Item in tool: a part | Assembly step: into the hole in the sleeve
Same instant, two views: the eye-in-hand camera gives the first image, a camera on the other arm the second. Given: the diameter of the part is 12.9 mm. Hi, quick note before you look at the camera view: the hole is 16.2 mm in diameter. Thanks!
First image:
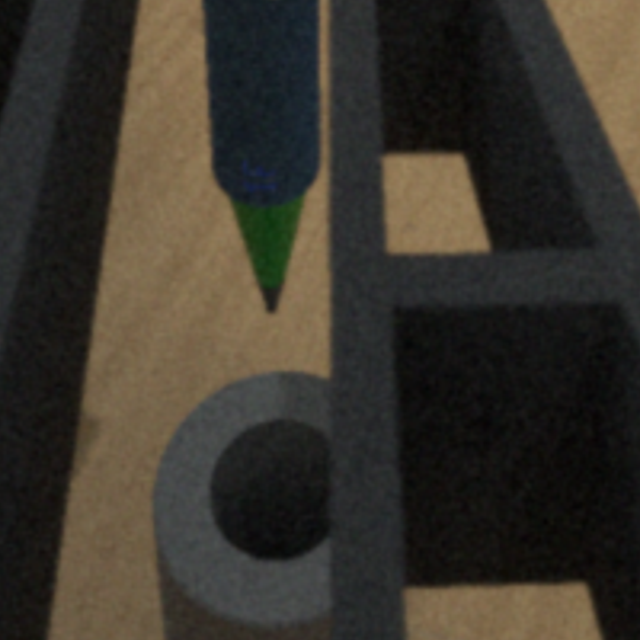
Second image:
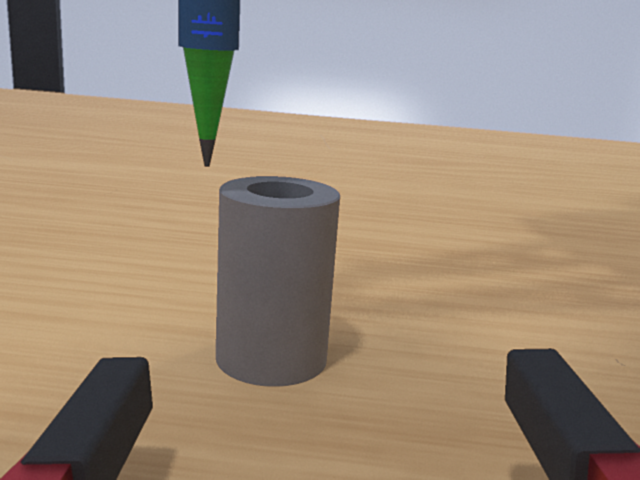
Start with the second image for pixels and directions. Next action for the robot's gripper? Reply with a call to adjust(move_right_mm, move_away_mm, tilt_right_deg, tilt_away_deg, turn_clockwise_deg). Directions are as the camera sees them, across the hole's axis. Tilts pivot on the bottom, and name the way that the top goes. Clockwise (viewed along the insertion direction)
adjust(17.2, 5.8, 0, 0, 0)
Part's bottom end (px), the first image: (271, 309)
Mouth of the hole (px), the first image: (279, 487)
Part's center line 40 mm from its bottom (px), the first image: (263, 70)
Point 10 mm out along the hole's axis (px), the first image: (277, 432)
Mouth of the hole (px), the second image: (280, 189)
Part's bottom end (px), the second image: (207, 166)
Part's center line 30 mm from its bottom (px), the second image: (209, 27)
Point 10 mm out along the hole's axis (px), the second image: (282, 148)
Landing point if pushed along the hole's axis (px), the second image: (206, 192)
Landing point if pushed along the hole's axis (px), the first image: (273, 342)

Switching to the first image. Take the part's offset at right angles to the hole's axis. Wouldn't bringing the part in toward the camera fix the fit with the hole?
Yes
